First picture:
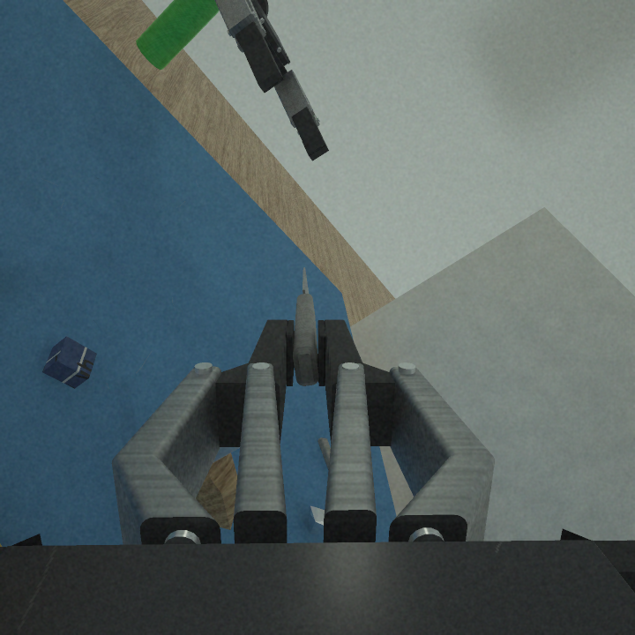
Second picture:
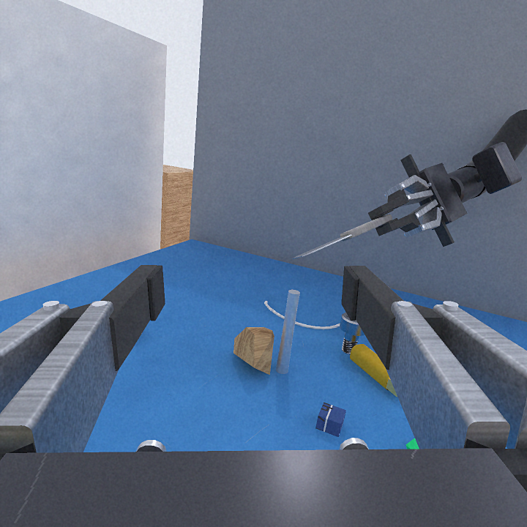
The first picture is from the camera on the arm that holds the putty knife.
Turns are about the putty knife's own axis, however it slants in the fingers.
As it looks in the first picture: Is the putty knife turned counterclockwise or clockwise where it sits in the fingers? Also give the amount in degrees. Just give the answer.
counterclockwise, 8.1 deg

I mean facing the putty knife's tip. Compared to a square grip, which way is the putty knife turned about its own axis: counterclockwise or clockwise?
clockwise
